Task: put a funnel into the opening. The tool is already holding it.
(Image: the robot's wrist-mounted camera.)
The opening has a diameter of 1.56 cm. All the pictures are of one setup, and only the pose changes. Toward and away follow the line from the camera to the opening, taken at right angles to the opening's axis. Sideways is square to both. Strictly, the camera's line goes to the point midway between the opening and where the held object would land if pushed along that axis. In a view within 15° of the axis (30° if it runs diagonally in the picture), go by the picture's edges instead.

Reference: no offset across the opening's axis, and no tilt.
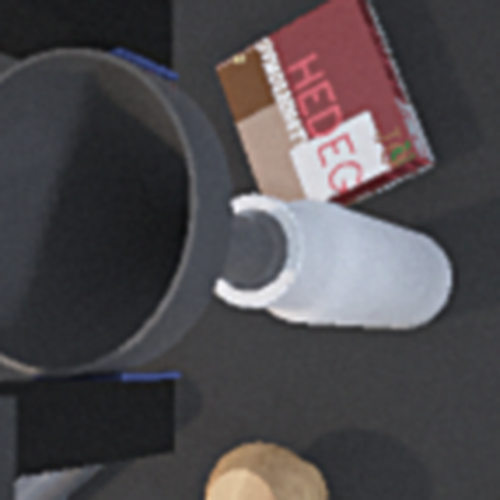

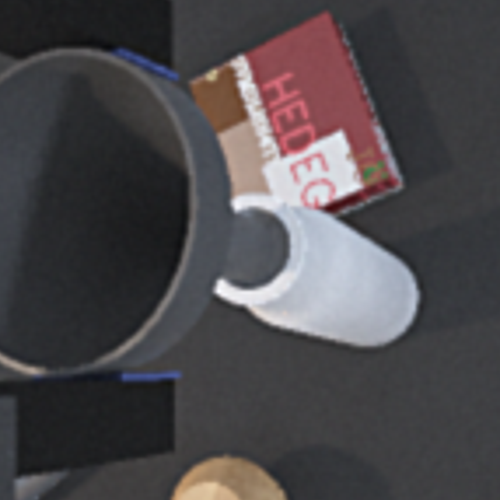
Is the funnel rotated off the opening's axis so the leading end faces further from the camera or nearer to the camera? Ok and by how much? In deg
Nearer, 4.0°
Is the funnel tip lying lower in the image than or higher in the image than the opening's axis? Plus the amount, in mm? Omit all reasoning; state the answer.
Lower, 0.5 mm
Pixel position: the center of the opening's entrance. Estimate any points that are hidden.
[250, 248]

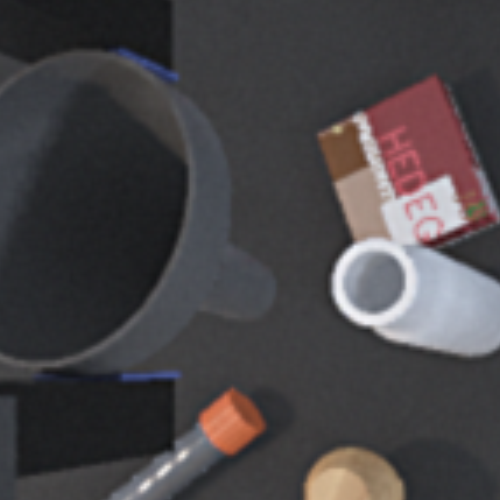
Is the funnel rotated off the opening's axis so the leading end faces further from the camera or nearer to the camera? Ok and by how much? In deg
Nearer, 2.0°
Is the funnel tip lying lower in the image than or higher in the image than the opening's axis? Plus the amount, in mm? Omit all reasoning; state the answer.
Lower, 9.0 mm
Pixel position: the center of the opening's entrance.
[374, 281]

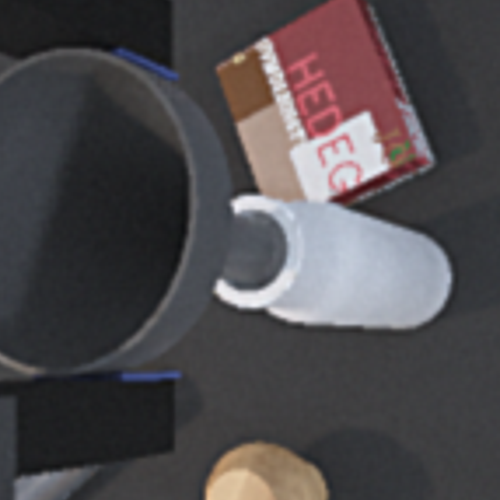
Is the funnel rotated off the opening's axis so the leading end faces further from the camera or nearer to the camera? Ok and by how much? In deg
0.0°
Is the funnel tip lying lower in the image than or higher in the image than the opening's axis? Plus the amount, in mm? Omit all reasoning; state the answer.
Higher, 0.1 mm
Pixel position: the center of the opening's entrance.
[249, 250]

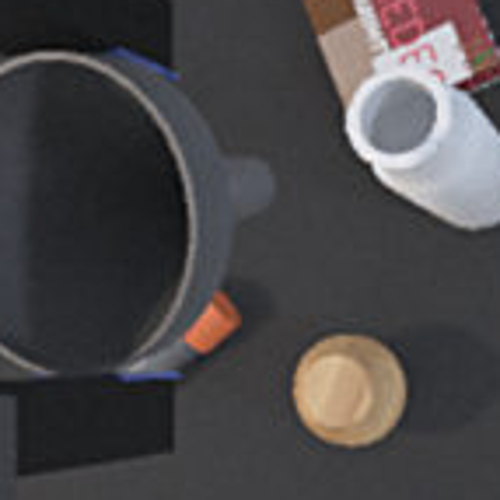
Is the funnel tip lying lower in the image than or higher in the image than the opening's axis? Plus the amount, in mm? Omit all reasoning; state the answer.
Lower, 25.3 mm
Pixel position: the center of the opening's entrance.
[397, 116]

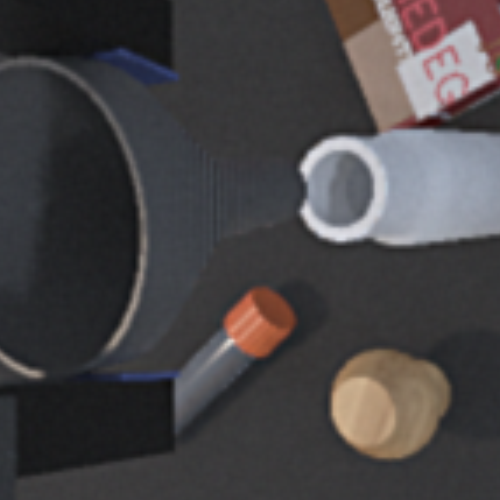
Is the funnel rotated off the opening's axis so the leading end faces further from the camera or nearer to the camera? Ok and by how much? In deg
Nearer, 2.3°
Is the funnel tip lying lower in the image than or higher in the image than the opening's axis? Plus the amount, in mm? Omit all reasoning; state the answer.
Higher, 0.1 mm
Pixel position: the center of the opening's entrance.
[339, 189]
